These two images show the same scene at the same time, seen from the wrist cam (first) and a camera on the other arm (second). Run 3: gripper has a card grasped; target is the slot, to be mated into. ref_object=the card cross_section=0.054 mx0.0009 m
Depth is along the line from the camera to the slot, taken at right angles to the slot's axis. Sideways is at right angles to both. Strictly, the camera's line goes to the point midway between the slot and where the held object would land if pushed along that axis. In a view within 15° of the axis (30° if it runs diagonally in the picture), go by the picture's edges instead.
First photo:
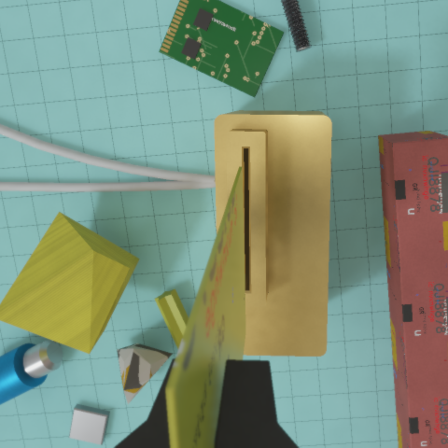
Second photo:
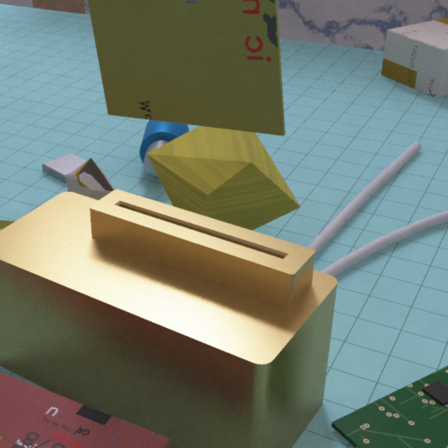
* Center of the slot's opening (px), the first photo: (246, 222)
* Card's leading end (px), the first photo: (242, 253)
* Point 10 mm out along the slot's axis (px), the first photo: (243, 229)
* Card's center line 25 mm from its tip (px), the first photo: (234, 298)
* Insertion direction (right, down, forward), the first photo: [0.02, -0.17, 0.99]
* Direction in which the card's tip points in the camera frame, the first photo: [-0.03, -0.27, 0.96]
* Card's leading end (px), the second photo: (190, 124)
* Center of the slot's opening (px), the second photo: (195, 227)
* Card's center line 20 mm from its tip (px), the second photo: (180, 50)
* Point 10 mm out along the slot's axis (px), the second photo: (195, 196)
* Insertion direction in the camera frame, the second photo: [0.04, 0.86, 0.51]
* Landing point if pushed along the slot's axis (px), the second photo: (189, 231)
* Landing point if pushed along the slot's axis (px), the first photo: (254, 222)

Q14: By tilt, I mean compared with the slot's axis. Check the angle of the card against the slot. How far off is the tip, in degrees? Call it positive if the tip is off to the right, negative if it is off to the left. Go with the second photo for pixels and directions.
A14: +6.9°

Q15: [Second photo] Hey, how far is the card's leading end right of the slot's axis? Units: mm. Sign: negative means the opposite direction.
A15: -1.7

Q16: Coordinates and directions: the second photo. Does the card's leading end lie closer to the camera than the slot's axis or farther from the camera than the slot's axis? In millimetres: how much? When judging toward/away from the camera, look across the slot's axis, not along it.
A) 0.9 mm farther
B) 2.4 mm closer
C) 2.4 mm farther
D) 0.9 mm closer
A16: B

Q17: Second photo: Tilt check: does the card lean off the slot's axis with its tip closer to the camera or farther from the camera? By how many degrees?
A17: 0.7 degrees closer

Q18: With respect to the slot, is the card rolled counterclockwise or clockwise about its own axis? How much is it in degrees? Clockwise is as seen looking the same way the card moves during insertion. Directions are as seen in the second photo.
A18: 0.0 degrees
